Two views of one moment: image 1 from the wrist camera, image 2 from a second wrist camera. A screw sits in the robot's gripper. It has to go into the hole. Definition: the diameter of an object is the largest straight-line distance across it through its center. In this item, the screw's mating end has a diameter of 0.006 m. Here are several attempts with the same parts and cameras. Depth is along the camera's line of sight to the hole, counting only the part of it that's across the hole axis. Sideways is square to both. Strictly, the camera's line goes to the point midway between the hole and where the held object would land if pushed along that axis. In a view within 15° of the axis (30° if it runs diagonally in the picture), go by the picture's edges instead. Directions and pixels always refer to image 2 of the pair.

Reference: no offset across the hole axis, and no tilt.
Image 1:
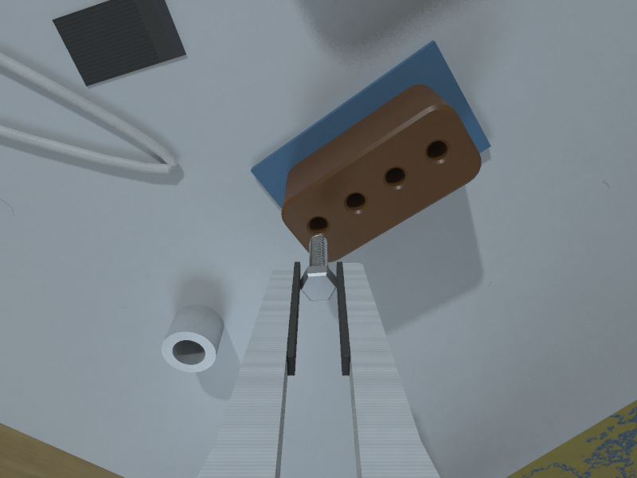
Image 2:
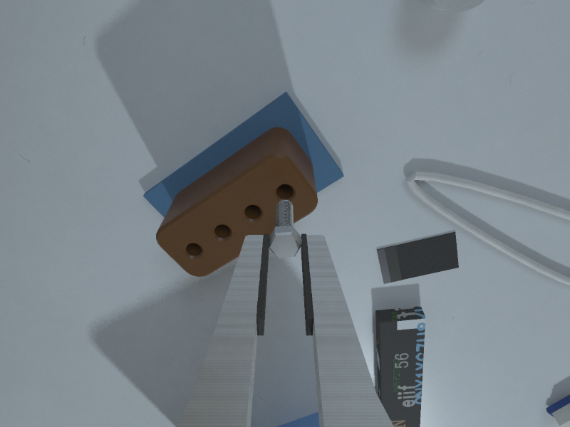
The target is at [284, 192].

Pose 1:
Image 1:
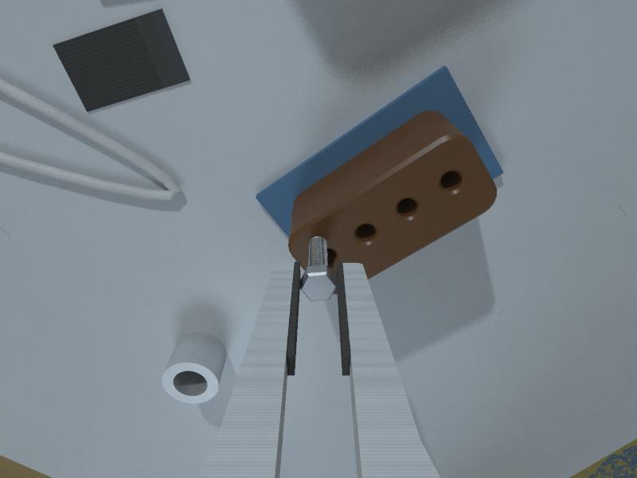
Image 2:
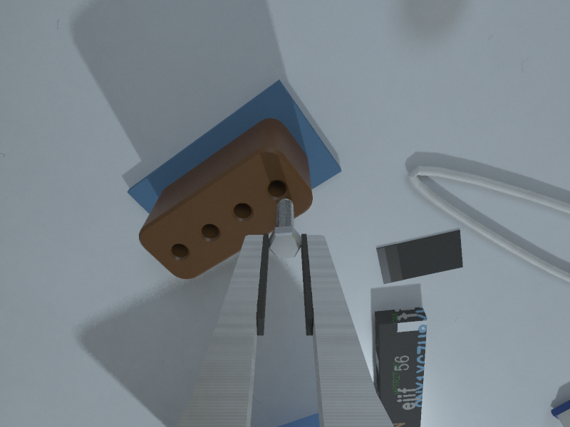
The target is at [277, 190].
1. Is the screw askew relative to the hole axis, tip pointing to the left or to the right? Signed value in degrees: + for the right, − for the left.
+0.4

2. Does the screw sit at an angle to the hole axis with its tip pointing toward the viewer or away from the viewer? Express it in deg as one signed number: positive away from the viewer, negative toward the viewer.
-0.1

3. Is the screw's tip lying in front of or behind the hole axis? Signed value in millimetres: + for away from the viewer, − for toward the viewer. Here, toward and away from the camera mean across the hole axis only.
+6

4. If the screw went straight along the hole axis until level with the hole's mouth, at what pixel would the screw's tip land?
[285, 204]

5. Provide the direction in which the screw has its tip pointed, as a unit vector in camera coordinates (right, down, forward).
[0.01, -0.51, 0.86]

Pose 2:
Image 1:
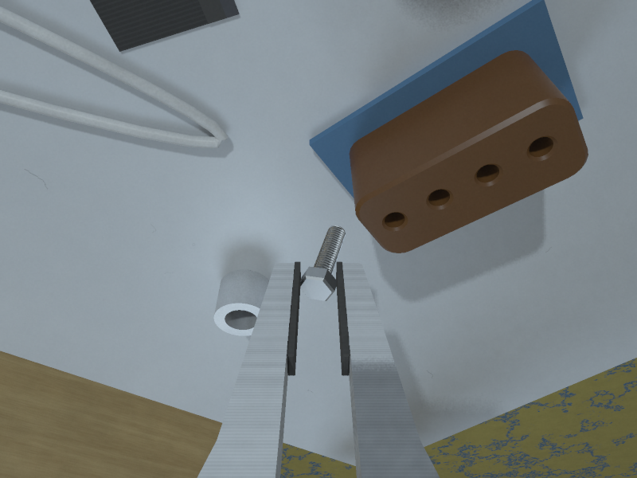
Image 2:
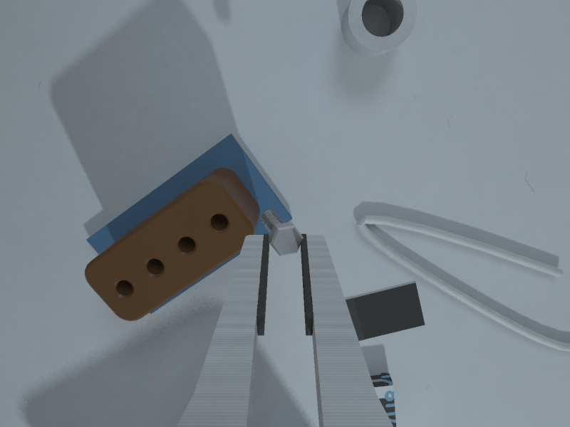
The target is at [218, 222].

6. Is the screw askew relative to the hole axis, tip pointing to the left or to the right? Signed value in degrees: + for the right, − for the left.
-15.1

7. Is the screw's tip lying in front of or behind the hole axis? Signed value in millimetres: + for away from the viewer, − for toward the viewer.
-9

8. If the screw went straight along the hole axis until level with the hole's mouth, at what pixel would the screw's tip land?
[269, 216]

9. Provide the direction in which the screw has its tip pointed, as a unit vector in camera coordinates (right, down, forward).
[-0.26, -0.27, 0.93]
